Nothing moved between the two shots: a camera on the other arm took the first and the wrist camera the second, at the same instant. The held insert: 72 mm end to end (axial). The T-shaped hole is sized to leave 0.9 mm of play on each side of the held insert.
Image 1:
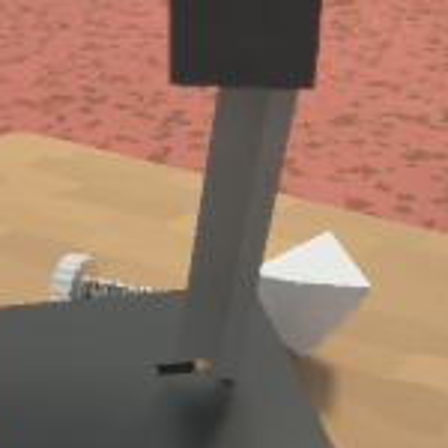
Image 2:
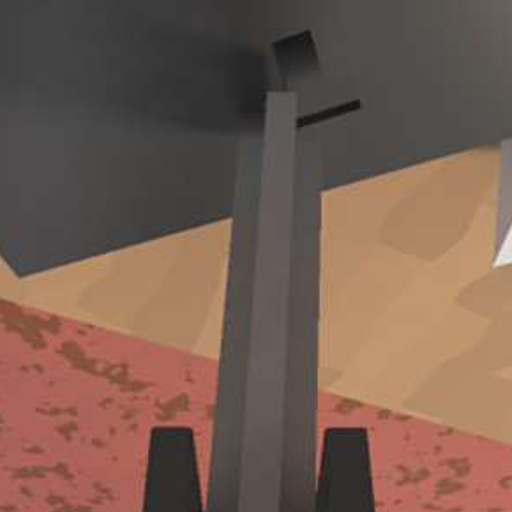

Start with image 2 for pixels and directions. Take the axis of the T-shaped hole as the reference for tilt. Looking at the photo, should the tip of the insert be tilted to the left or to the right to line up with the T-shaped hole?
To the left.
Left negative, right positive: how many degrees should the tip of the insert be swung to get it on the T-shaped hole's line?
-3.6°
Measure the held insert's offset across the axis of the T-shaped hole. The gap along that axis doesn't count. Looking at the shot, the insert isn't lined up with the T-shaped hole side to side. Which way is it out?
Left
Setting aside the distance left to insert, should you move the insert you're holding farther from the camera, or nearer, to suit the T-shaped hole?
Nearer
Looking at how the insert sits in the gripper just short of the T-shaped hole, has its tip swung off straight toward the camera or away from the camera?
Its tip has swung 7.6° toward the camera.
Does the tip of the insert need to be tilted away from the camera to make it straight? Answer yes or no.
yes
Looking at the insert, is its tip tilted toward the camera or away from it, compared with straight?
toward
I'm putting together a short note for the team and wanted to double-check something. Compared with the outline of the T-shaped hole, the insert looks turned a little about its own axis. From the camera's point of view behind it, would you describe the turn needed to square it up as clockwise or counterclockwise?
Counterclockwise
